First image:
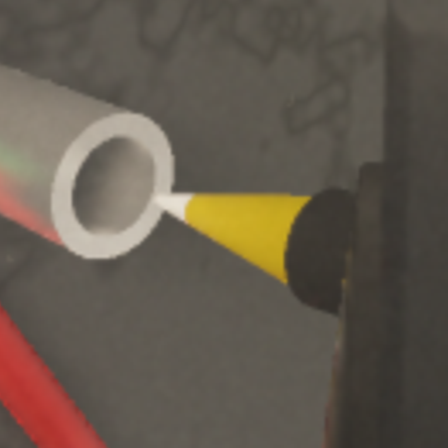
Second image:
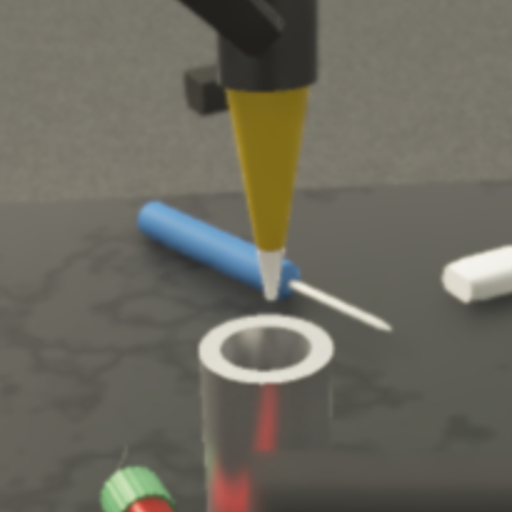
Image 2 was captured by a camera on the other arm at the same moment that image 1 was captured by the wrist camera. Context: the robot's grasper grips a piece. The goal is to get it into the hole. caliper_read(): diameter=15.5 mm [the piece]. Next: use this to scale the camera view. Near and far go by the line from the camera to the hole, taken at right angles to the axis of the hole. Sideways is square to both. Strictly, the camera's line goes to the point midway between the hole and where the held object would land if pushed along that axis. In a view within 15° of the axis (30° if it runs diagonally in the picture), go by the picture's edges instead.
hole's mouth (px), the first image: [115, 186]
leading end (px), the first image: [158, 199]
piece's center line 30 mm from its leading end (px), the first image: [297, 239]
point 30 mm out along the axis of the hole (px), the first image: [246, 243]
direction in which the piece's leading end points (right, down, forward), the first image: [-0.72, -0.07, 0.70]
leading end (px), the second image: [271, 298]
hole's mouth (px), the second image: [265, 347]
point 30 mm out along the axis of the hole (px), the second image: [263, 182]
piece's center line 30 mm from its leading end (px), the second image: [268, 117]
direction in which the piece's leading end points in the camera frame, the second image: [0.05, 0.86, 0.50]
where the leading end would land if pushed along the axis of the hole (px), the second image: [272, 347]
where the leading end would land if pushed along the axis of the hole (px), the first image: [120, 182]

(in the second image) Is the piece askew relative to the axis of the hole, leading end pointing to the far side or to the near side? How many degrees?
near side, 6 deg

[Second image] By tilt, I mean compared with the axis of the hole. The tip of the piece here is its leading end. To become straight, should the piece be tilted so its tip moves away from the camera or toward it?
It should be tilted so its tip moves away from the camera.

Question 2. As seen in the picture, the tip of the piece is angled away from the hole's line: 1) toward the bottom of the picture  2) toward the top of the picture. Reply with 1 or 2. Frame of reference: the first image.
1
